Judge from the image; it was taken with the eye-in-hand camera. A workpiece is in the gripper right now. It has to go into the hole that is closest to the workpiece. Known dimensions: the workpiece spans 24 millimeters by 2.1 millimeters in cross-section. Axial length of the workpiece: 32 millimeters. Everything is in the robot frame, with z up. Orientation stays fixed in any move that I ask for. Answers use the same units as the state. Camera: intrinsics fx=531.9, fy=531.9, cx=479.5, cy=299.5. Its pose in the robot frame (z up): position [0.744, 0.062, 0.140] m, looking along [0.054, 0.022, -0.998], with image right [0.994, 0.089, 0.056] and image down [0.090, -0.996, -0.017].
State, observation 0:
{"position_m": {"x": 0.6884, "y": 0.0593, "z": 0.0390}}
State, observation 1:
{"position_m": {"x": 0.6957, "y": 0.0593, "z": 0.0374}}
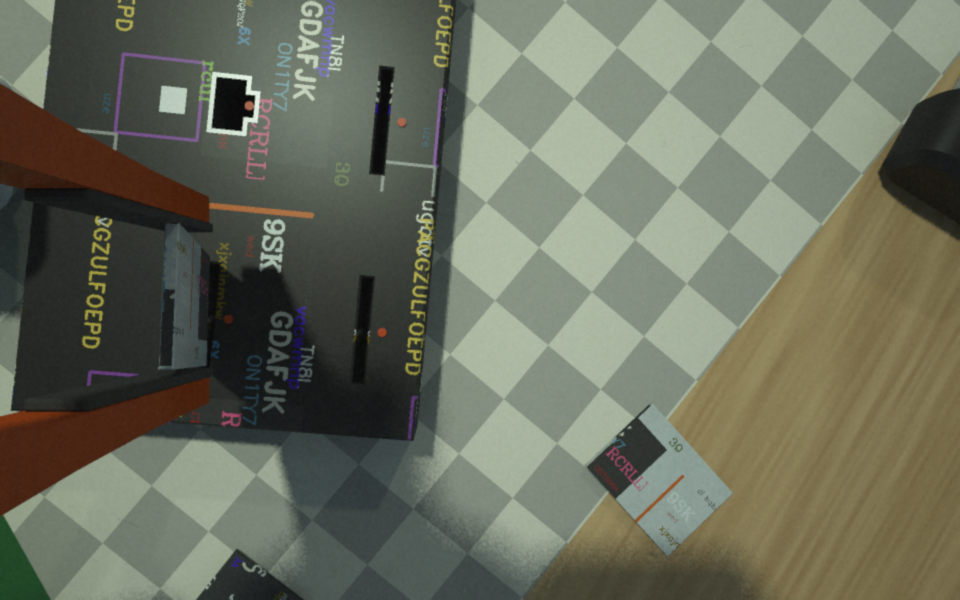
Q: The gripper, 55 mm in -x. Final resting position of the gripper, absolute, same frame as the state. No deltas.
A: {"x": 0.6407, "y": 0.0593, "z": 0.0374}
